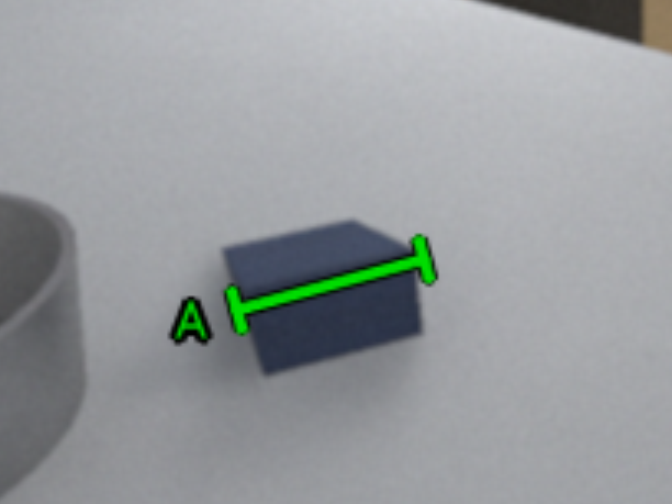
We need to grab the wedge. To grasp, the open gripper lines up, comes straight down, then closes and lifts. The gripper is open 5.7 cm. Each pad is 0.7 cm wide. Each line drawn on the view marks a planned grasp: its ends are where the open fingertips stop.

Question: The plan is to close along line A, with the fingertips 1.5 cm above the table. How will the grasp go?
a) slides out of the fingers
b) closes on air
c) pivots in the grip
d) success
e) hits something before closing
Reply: d
